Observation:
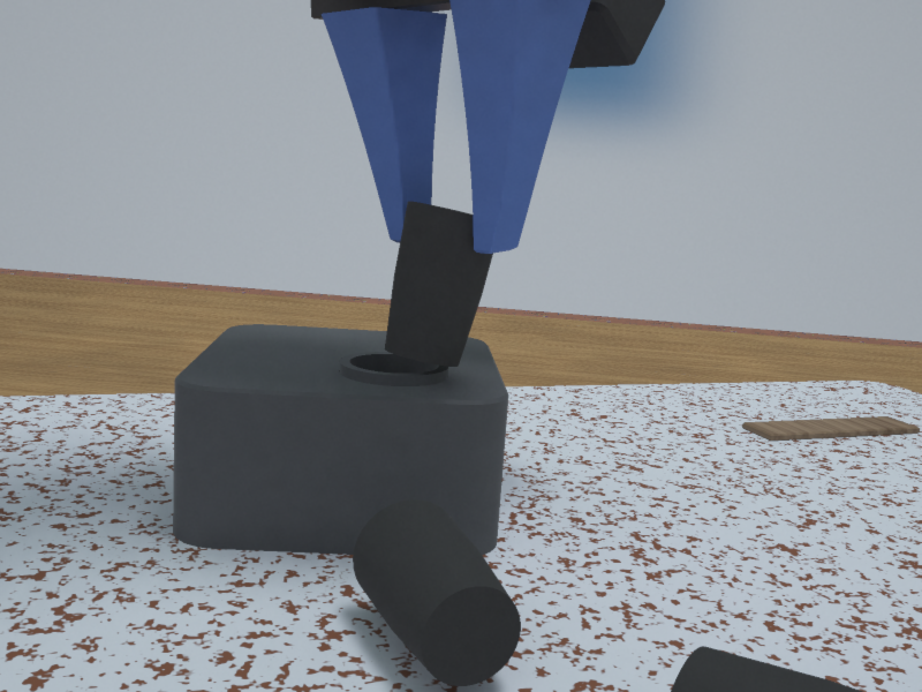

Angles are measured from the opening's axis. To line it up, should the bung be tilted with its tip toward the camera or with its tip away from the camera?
Tilt it 5° with its tip away from the camera.
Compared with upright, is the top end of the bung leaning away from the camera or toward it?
away
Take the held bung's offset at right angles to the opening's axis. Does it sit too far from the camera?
No.
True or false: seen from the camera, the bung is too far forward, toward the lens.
True
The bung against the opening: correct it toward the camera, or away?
away
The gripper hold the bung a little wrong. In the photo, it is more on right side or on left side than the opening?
Right side
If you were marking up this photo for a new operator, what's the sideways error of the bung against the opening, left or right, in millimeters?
Right, 7.0 mm
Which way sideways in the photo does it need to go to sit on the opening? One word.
left
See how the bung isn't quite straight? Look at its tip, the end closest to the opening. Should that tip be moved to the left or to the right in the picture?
Right
